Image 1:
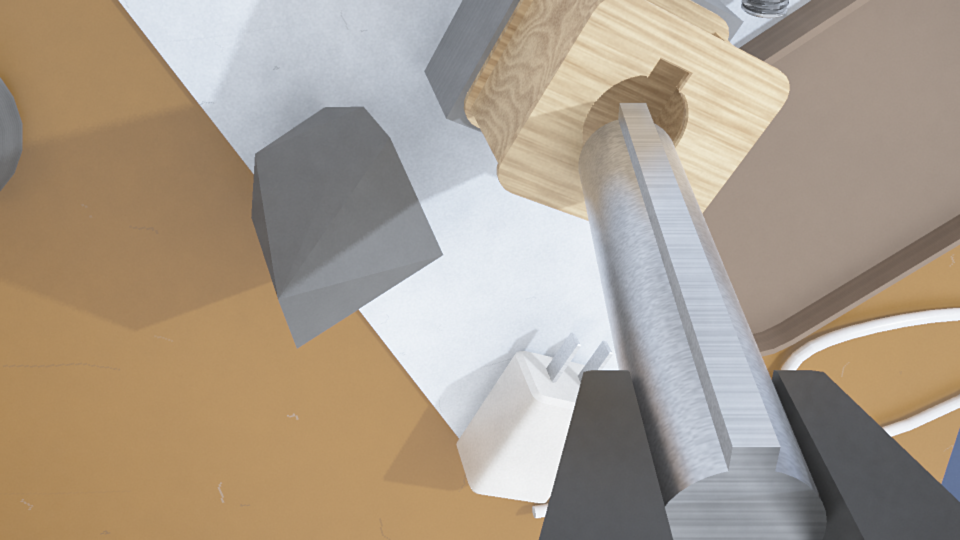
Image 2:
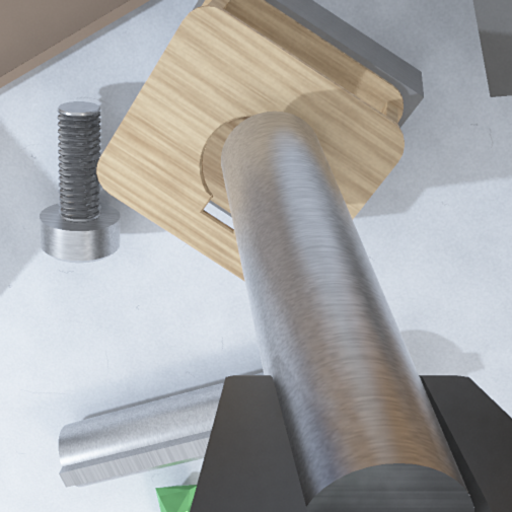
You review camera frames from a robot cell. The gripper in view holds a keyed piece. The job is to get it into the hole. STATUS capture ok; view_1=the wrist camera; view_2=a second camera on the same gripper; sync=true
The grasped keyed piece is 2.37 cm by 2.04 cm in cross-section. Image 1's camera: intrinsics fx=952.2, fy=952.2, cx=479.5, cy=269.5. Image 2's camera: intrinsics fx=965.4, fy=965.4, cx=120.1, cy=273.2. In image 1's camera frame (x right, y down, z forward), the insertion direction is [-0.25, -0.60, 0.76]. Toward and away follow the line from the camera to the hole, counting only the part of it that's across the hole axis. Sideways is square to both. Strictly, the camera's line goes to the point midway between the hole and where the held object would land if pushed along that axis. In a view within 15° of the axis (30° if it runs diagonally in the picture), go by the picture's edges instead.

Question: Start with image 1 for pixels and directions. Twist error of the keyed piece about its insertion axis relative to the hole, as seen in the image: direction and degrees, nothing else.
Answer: counterclockwise 29°
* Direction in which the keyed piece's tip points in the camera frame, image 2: [0.00, -0.53, 0.85]
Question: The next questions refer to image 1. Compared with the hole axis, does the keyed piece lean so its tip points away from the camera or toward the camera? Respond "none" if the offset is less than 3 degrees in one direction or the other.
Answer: Away
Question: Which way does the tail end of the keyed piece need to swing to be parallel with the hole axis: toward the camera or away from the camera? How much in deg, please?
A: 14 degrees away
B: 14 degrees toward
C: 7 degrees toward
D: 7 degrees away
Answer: A
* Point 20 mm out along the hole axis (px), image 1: (673, 176)
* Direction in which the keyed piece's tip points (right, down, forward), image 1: [0.00, -0.53, 0.85]
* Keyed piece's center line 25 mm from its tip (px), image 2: (288, 215)
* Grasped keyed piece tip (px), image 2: (270, 157)
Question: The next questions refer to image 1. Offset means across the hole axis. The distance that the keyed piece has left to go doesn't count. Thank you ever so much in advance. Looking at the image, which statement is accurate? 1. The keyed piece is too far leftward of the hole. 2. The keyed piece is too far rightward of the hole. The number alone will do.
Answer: 1
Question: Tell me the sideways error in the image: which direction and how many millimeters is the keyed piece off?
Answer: Left, 6 mm
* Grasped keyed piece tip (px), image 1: (627, 163)
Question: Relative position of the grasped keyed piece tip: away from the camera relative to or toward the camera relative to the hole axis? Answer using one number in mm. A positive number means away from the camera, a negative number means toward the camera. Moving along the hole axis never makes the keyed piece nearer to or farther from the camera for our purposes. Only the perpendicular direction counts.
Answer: 2
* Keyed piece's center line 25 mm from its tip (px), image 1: (644, 221)
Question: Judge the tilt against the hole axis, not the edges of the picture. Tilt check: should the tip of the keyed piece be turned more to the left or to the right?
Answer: left
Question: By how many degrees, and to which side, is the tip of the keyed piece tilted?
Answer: 8° to the right
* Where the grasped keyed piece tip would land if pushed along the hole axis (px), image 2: (273, 148)
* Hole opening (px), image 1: (635, 126)
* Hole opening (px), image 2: (254, 169)
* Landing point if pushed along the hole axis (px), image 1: (616, 148)
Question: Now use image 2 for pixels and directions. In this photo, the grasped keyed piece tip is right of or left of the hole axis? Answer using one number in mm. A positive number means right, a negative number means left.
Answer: 2
